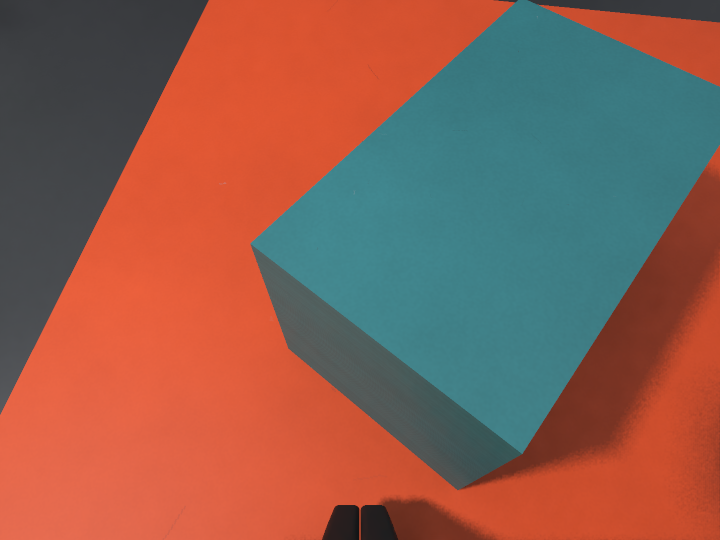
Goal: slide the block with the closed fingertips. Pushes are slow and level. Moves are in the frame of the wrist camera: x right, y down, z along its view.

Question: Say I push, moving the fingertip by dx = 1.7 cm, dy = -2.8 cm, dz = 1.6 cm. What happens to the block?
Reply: It slides along with almost no turn.

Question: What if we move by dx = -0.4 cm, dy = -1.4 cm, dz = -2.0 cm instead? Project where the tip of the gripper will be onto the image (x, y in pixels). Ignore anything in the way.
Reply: (337, 512)

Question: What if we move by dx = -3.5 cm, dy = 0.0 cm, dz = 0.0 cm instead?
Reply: (208, 530)

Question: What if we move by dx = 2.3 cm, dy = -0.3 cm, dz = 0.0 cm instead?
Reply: (461, 517)
